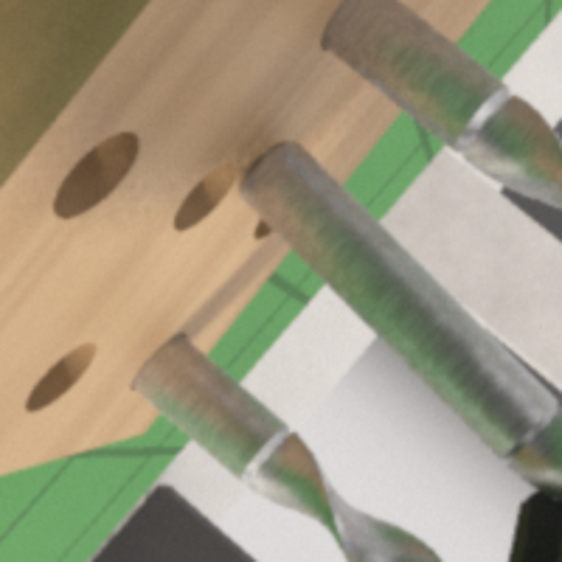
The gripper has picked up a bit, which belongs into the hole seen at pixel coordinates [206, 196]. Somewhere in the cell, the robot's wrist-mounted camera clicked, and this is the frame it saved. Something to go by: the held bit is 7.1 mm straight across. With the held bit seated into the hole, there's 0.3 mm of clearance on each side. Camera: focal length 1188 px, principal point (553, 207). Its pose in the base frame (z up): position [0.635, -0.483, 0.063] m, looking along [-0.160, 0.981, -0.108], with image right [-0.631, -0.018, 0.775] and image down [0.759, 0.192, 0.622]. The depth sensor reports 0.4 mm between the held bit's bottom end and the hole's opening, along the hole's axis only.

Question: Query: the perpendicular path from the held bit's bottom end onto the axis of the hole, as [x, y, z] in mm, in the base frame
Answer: [5.3, -4.5, 0.0]

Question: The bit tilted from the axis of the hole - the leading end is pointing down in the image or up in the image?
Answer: Up

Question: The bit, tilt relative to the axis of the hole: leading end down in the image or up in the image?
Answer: Up

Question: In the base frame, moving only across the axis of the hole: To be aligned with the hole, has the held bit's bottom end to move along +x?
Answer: Yes

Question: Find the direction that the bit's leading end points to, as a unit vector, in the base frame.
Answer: [-0.09, -0.03, -1.00]

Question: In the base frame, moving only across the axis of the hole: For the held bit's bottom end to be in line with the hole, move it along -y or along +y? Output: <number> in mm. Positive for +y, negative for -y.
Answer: -4.5

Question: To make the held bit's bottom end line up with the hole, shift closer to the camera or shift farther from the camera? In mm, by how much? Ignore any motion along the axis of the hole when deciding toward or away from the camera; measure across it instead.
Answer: Closer, 4.6 mm

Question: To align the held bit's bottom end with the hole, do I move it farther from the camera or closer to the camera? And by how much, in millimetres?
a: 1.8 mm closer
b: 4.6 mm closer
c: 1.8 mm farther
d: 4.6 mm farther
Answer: b

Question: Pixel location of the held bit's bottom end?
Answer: (264, 164)

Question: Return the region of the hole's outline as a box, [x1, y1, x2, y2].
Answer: [173, 161, 238, 231]

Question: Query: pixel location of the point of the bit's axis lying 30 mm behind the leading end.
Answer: (502, 403)

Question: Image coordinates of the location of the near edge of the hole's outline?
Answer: (193, 187)

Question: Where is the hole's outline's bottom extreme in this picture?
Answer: (176, 230)

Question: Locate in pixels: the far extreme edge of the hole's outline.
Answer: (218, 204)

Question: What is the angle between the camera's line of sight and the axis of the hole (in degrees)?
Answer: 71 deg

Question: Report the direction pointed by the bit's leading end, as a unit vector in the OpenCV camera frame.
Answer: [-0.71, -0.70, 0.09]

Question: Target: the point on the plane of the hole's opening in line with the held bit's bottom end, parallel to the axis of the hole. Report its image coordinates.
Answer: (260, 161)
